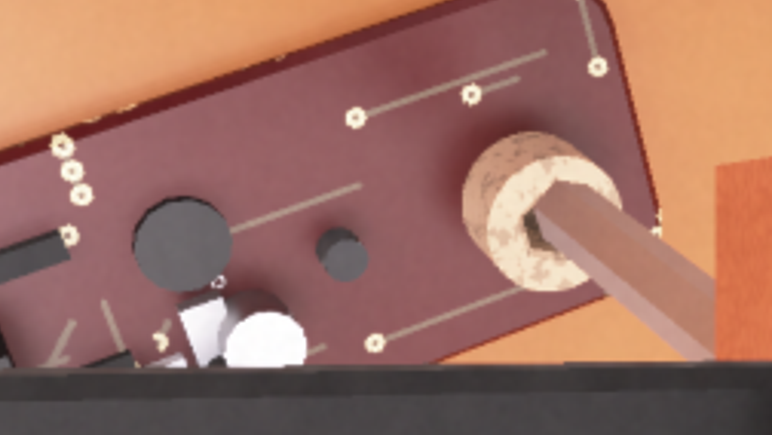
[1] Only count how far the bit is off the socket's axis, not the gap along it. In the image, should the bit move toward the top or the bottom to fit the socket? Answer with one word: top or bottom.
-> bottom
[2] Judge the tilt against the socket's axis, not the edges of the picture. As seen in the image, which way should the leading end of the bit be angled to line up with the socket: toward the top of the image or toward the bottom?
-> top
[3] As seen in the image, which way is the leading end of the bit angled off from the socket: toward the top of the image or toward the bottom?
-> bottom
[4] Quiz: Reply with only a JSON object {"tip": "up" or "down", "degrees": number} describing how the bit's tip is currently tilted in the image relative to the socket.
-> {"tip": "down", "degrees": 2.0}
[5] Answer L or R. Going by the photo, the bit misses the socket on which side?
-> L
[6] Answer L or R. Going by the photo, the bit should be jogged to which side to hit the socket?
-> R
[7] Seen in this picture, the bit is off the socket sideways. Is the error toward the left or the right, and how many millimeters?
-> Toward the left, 3 mm
